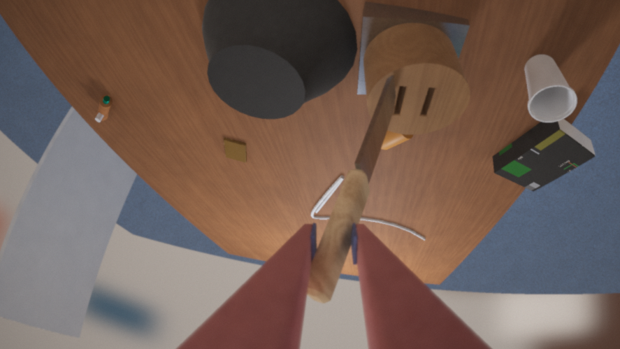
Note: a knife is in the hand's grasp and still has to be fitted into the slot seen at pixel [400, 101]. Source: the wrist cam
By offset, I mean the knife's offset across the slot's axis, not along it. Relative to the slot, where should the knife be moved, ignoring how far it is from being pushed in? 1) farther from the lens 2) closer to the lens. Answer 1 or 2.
1

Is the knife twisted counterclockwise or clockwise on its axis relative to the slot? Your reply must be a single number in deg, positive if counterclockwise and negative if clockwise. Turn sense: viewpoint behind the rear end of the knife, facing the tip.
+12

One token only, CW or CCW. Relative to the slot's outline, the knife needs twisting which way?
CW

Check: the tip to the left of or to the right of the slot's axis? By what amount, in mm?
1.9 mm left

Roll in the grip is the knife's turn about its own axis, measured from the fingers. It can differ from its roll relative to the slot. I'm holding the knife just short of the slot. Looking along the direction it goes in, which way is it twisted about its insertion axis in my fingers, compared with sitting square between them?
Counterclockwise

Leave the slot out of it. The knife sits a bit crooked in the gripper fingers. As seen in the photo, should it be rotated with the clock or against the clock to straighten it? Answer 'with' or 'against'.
with

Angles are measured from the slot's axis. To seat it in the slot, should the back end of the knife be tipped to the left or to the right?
right

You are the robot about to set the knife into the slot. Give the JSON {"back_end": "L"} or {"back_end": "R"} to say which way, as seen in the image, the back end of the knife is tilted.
{"back_end": "L"}

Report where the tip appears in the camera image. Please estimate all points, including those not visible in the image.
[393, 85]

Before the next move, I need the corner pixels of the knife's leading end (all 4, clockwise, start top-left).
[391, 74], [394, 75], [395, 95], [393, 95]

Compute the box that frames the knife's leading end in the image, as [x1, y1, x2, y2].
[391, 74, 395, 95]

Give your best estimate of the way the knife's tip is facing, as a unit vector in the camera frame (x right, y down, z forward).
[0.34, -0.82, 0.46]

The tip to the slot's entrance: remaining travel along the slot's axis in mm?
1.6 mm

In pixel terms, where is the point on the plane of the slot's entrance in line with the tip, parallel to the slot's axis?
[393, 83]

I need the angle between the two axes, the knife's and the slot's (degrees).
20
